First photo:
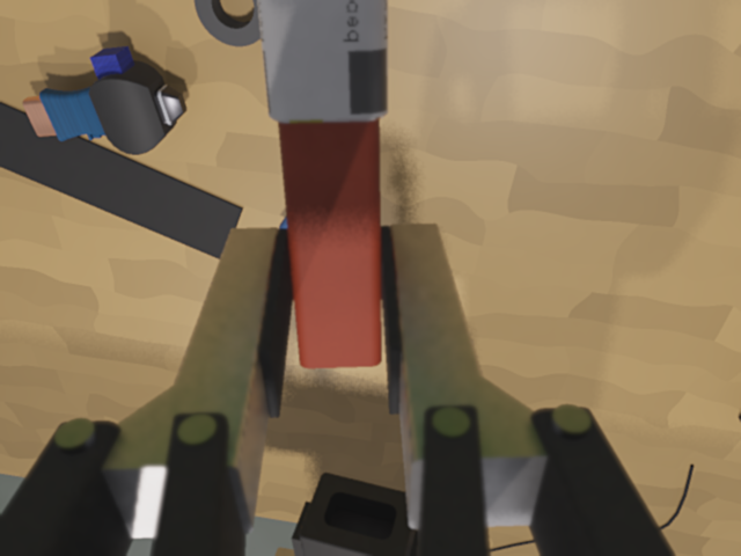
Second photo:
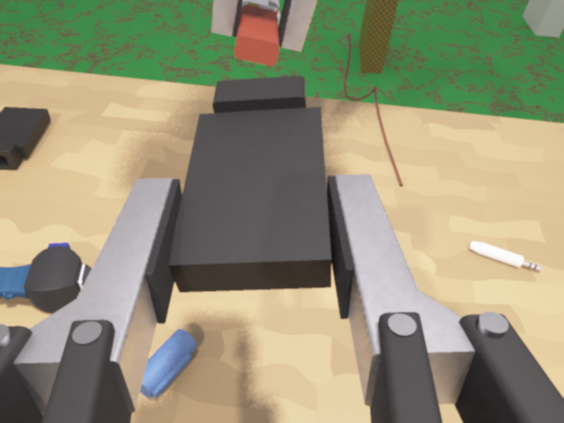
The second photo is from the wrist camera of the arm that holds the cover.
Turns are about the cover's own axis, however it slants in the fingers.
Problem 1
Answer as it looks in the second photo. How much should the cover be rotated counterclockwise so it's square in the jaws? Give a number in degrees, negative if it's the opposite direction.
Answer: -4
